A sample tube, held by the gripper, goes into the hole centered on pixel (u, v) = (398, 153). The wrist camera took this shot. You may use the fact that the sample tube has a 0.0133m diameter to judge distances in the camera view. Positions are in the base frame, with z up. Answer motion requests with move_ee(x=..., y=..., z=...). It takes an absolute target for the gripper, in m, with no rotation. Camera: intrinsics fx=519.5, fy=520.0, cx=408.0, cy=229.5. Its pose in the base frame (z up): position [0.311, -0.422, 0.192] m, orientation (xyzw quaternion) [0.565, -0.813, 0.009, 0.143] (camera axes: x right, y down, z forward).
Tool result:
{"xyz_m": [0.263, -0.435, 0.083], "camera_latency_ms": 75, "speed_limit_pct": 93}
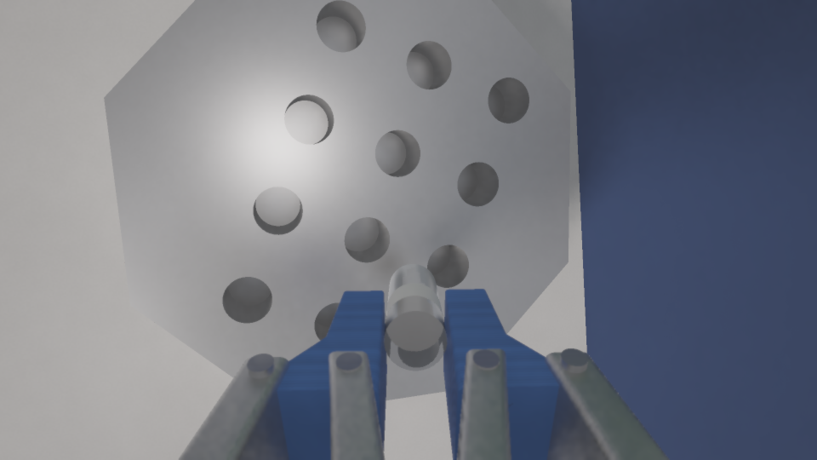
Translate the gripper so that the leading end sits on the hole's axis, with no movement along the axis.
move_ee(x=0.299, y=-0.446, z=0.083)
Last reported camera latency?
75 ms
